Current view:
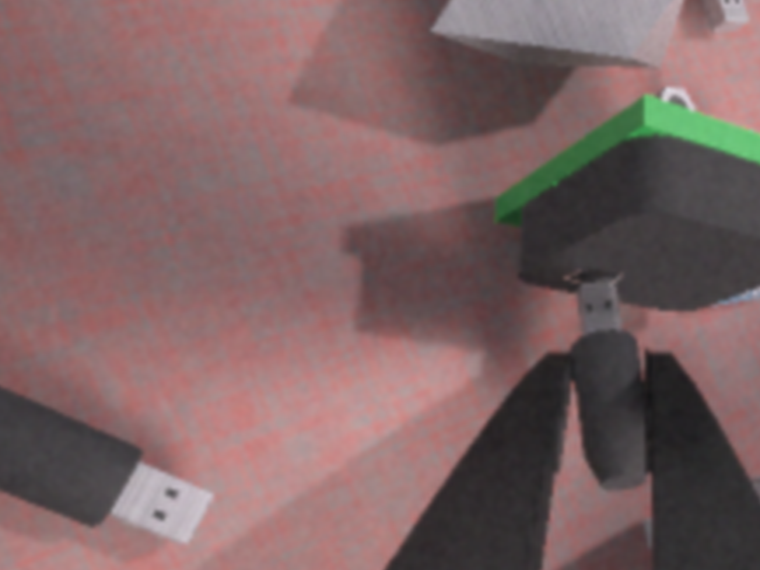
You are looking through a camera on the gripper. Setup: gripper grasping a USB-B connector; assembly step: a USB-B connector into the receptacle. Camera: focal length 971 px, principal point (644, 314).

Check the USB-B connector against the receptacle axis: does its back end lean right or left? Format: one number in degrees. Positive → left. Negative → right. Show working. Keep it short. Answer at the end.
Tip at (595, 290)
30 mm back along its center line: (615, 431)
If it were straight, that would be at (593, 441)
The difference has a component of 21.6 px right
At about 5.38 px/mm, that's 21.6 / 5.38 = 4.0 mm
Its back end leans asin(4.0 / 30) = 8° that way, so its tip points left
Answer: -8

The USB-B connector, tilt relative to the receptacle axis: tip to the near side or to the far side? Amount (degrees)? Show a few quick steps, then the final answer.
If it were straight, the USB-B connector would be seen about 73° from end-on
It's seen about 61° from end-on
Its back end leans 73 - 61 = 12° to the near side, so its tip points to the far side
Answer: Far side, 12°

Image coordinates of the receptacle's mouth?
(596, 276)

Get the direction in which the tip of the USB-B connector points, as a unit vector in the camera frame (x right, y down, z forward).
[-0.14, -0.88, 0.46]

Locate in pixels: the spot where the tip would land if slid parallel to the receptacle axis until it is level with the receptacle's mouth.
(596, 279)

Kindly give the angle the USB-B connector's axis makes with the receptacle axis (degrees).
14°
